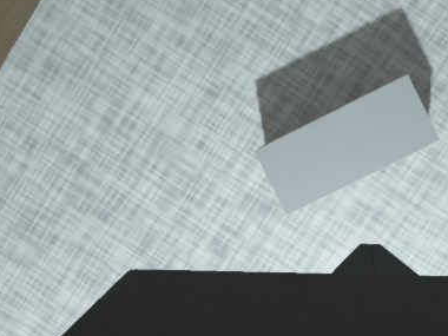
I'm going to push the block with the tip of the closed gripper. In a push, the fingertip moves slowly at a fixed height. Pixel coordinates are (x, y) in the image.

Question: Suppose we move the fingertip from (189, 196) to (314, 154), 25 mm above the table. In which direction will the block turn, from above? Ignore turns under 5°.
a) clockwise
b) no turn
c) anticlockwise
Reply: b
